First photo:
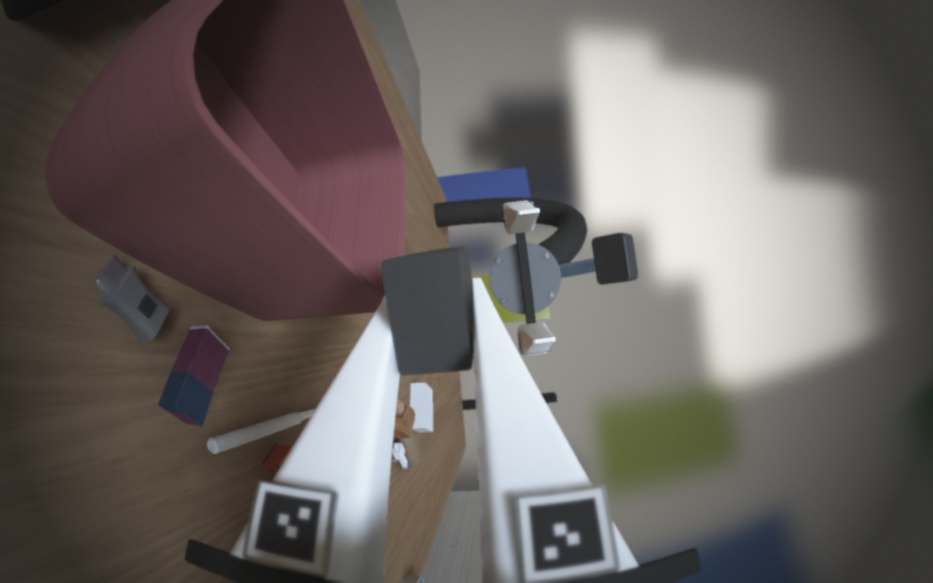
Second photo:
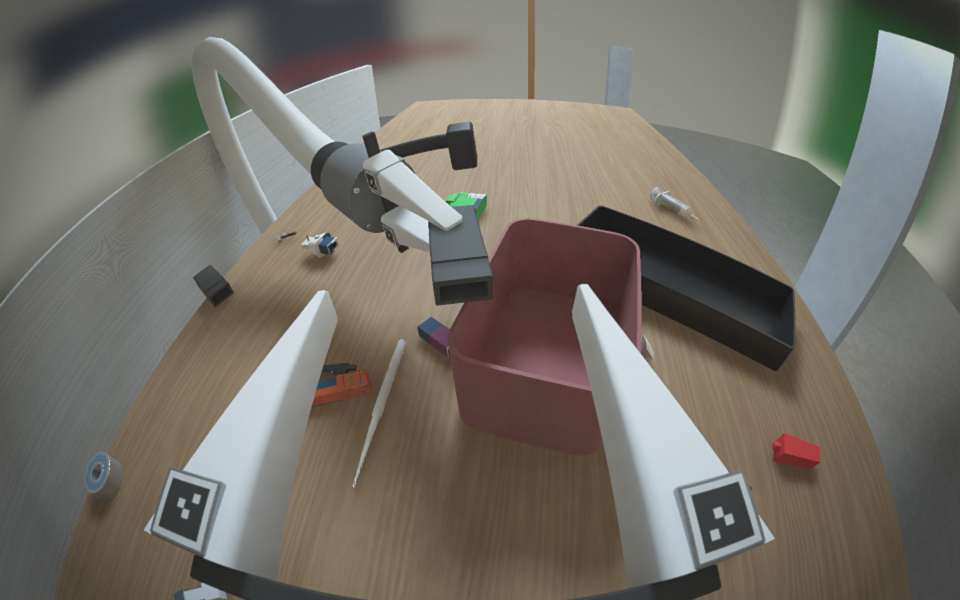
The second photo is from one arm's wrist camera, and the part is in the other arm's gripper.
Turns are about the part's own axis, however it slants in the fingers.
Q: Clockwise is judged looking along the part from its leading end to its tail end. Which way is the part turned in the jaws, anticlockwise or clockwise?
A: Clockwise

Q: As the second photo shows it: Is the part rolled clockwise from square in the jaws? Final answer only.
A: Yes
